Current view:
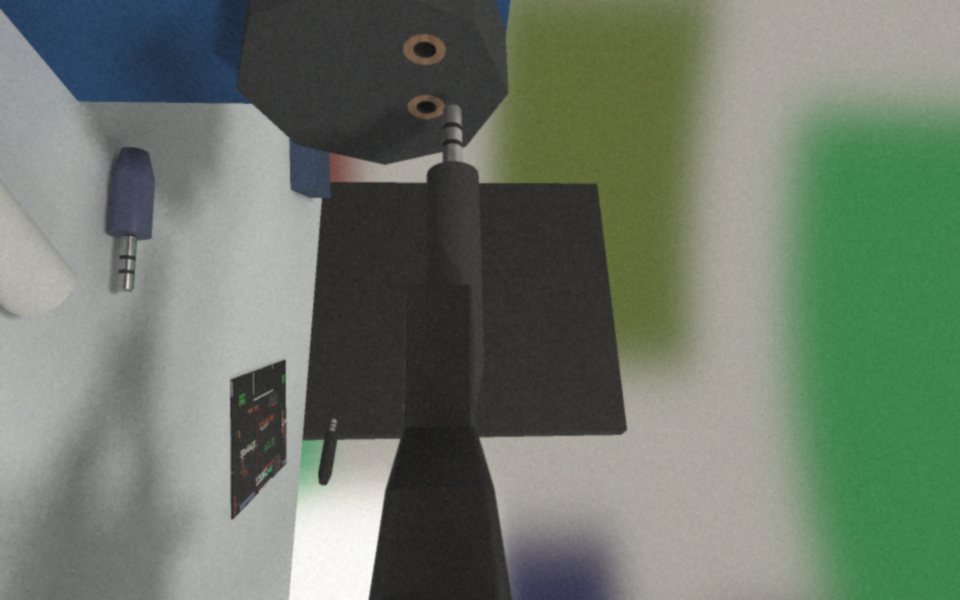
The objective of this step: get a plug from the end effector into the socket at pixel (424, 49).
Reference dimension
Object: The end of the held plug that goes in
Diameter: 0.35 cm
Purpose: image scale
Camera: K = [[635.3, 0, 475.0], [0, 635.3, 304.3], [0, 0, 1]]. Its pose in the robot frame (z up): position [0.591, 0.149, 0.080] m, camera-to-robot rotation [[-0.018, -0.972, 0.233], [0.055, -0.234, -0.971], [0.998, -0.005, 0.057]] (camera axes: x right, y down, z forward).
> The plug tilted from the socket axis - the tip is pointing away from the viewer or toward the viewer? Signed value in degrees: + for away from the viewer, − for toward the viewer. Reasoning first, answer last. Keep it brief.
If it were straight, the plug would be seen about 53° from end-on
It's seen about 53° from end-on
Its rear end leans 53 - 53 = 0°
=> 0
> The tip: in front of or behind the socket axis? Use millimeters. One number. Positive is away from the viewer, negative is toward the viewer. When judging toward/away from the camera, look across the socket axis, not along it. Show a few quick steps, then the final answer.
Tip at [451, 108], socket at [424, 49]
Gap along the axis ≈ 3.9 mm
Pushed straight in, it lands at [451, 90]
Its miss has a component of 40.3 px away from the viewer
Scale that way ≈ 3.87 px/mm
Offset = 40.3 / 3.87 = 10.4 mm
=> 10.4
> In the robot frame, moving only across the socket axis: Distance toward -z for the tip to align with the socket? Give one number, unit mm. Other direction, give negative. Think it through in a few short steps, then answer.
Move to the right ≈ -4.7 mm, along [0.00, 0.00, 1.00]
Move away from the viewer ≈ -10.4 mm, along [-0.11, -0.99, 0.00]
z: -4.7 × 1.0 + -10.4 × 0.0 = -4.7 mm
=> 4.7
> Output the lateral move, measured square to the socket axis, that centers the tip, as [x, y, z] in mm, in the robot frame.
[1.1, 10.3, -4.7]
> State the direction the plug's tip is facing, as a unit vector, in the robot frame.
[0.99, -0.11, 0.00]
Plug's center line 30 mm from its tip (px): [453, 259]
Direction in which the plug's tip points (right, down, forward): [-0.02, -0.94, 0.34]
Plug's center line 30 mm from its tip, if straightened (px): [453, 259]
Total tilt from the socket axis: 0°
